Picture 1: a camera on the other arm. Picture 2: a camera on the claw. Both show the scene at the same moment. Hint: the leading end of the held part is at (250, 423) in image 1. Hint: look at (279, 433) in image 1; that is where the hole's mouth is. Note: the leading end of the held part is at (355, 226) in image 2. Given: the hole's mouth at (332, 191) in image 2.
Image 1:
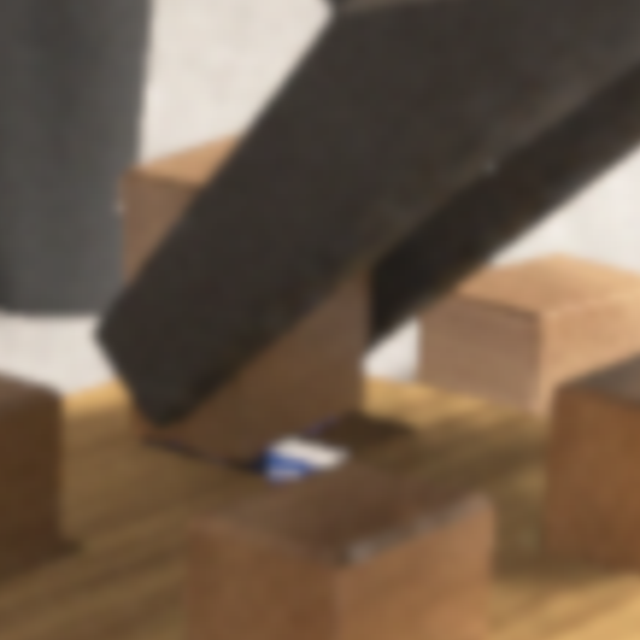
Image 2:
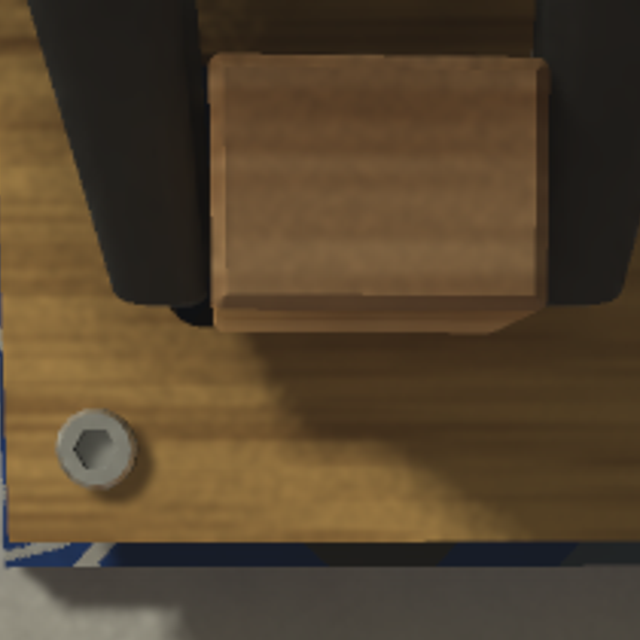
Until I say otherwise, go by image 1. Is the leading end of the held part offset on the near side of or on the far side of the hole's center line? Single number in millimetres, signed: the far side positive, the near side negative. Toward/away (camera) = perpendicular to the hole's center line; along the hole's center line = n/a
0.2
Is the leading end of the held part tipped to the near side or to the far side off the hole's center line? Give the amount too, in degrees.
Far side, 3.6 degrees
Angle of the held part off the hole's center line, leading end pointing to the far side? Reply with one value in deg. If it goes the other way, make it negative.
3.6
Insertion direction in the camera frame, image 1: [-0.03, 0.94, 0.34]
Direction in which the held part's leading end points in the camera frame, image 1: [0.01, 0.92, 0.40]
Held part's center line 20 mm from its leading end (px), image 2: (378, 187)
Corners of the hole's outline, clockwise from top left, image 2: (159, 53), (504, 52), (503, 326), (164, 327)
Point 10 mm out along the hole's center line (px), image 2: (327, 171)
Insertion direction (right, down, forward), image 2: [0.00, -0.18, 0.98]
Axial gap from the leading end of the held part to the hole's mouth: 0.8 mm
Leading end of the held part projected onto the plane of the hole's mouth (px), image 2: (356, 227)
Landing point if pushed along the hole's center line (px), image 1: (249, 432)
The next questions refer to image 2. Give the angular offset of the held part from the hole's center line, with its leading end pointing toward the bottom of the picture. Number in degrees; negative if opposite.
0.3
